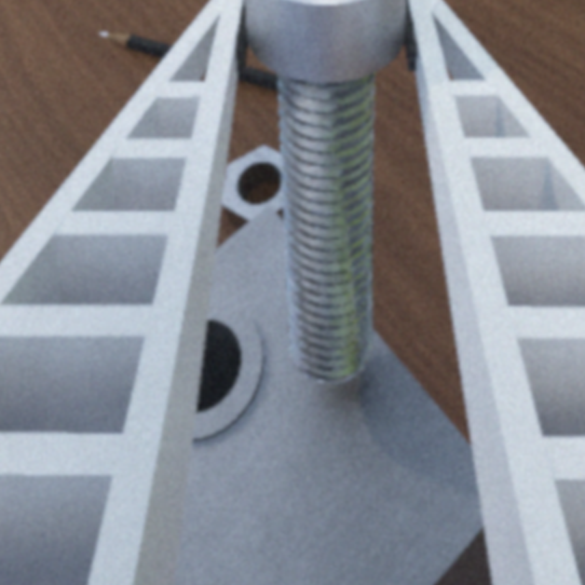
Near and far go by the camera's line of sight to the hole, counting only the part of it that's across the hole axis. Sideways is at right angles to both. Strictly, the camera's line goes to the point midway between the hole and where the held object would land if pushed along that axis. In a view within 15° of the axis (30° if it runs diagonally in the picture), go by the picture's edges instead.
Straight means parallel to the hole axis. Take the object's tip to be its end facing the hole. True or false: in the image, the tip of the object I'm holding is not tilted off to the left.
False
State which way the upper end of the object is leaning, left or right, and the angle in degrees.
Right, 15 degrees
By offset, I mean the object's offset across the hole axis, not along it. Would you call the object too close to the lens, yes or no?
Yes
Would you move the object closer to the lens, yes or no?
No
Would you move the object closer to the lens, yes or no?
No
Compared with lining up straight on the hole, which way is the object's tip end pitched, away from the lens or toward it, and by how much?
Toward the lens, 8°
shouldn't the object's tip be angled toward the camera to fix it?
no
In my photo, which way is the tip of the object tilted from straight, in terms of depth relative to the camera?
Toward the camera
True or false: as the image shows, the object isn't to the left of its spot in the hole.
True
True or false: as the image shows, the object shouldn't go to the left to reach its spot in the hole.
False
